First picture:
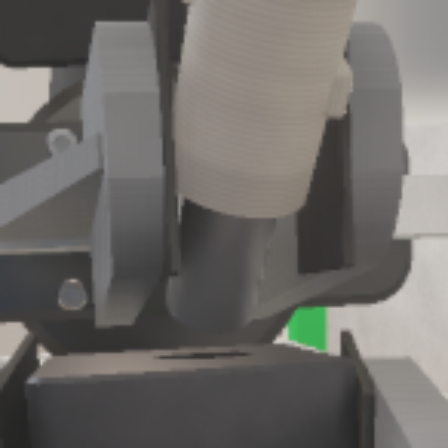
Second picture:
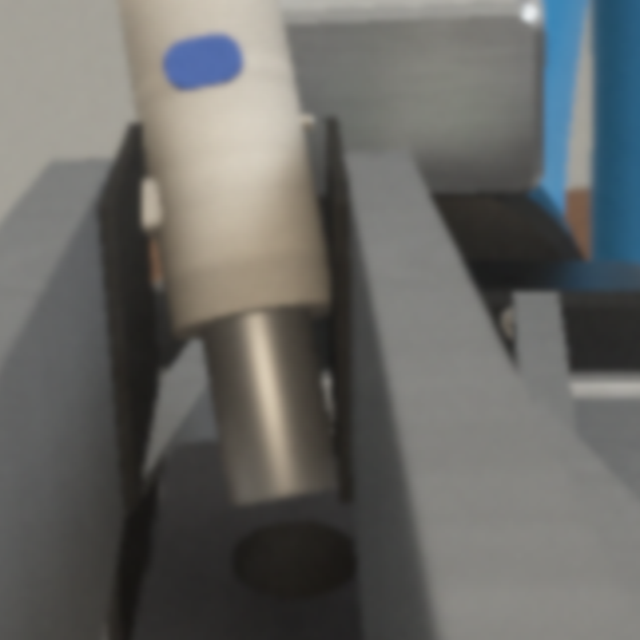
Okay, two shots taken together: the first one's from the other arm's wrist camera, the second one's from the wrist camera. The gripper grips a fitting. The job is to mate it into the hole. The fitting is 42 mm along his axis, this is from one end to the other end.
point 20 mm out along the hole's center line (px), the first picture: (192, 148)
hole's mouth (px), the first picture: (203, 355)
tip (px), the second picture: (286, 497)
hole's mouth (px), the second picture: (295, 557)
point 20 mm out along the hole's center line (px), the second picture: (288, 318)
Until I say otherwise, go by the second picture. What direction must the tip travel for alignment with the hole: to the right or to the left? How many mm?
0.6 mm right
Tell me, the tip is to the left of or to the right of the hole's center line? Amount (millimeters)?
0.6 mm left
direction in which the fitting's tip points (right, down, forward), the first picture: [-0.20, 0.77, 0.61]
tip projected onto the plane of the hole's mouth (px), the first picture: (211, 356)
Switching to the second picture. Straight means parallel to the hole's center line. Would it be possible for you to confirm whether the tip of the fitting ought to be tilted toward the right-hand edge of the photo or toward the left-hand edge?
It ought to be tilted toward the left-hand edge.
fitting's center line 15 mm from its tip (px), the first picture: (238, 167)
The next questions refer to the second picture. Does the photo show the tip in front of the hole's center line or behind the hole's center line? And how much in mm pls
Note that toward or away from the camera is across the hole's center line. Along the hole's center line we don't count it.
1.3 mm behind
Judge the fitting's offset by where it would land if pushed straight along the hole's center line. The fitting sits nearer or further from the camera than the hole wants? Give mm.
Further, 1.3 mm.
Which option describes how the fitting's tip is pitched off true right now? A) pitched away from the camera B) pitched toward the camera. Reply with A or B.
B
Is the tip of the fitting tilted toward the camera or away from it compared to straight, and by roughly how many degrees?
Toward the camera, 33°
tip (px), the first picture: (208, 309)
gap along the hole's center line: 4.6 mm
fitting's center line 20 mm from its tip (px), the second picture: (241, 241)
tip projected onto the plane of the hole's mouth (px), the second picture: (287, 547)
